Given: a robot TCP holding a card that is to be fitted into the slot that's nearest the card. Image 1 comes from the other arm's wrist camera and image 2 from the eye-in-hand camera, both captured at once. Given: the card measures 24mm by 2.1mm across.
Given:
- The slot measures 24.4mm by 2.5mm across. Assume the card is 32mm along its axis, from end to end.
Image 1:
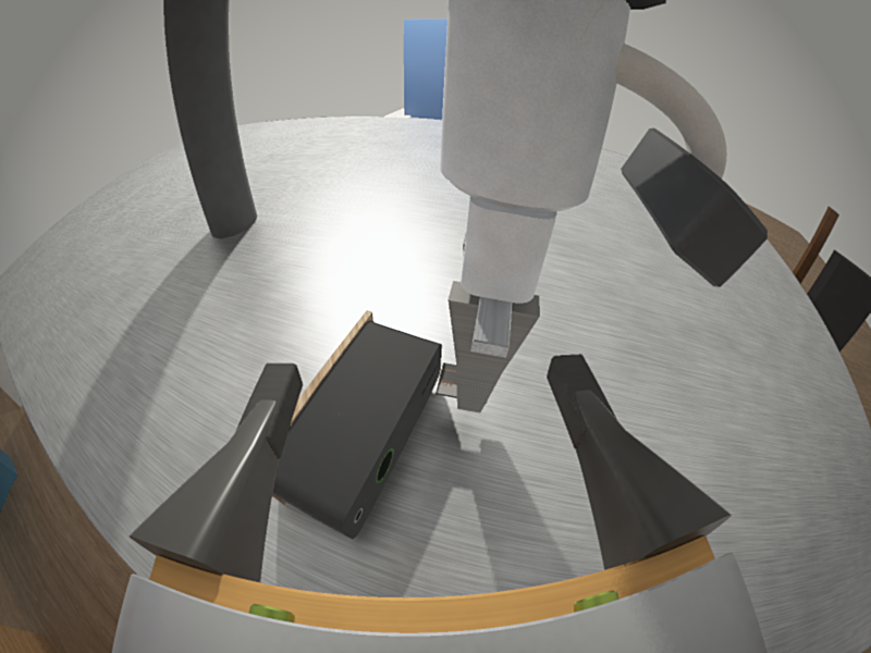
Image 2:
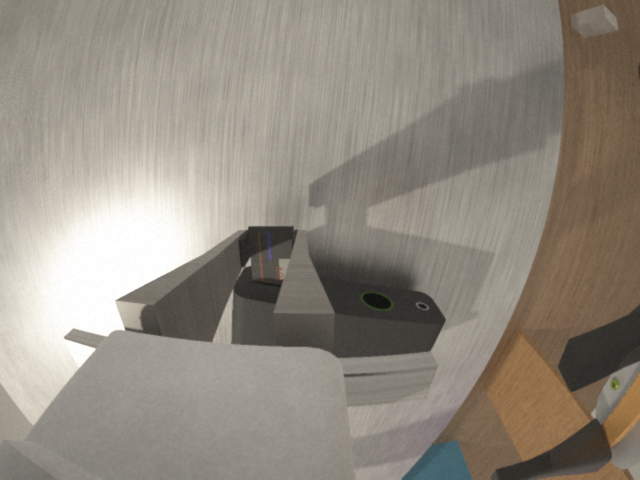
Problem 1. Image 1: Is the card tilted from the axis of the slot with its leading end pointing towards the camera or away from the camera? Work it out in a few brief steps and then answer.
If it were straight, the card would be seen about 79° from end-on
It's seen about 86° from end-on
Its back end leans 86 - 79 = 7° away from the camera, so its leading end points towards the camera
=> Towards
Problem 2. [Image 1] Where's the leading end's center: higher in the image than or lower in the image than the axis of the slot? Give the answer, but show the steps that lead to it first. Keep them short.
Leading end at (439, 377), slot at (429, 380)
Gap along the axis ≈ 6.8 mm
Pushed straight in, it lands at (429, 374)
Its miss has a component of 5.2 px up in the image
Scale that way ≈ 1.55 px/mm
Offset = 5.2 / 1.55 = 3.4 mm
=> Higher
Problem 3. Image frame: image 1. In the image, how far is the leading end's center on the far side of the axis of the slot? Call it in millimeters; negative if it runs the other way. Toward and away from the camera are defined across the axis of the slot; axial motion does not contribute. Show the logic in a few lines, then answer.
Image 1: leading end at (439, 377), slot at (429, 380)
Image 2: leading end at (273, 281), slot at (272, 284)
Let g be the gap along the axis, d the offset away from image 1's camera, and s the offset downward in image 1
s ≈ -3.3 mm
In image 1 it looks 5.1 mm out along the axis: 0.98 g + 0.21 d = 5.1
In image 2 it looks 0.5 mm across the axis (right is positive): -0.49 d + 0.87 s = 0.5
Solving: g = 6.7 mm, d = -6.9 mm
=> -6.9
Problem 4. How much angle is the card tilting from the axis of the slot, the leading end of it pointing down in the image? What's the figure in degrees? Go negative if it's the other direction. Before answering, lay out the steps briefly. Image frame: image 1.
Leading end at (439, 377)
10 mm back along its center line: (454, 380)
If it were straight, that would be at (454, 382)
The difference has a component of 2.3 px up in the image
At about 1.59 px/mm, that's 2.3 / 1.59 = 1.4 mm
Its back end leans asin(1.4 / 10) = 8° that way, so its leading end points down in the image
=> 8
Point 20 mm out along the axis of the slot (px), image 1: (458, 389)
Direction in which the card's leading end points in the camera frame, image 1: [-0.98, -0.17, 0.11]
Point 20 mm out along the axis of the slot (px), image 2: (276, 254)
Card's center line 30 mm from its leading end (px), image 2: (270, 229)
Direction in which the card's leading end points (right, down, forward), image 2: [0.00, 0.95, 0.33]
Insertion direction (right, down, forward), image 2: [-0.18, 0.92, 0.34]
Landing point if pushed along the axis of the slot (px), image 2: (272, 291)
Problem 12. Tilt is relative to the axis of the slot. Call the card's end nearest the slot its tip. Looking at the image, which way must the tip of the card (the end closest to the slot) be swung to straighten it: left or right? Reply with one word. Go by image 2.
left
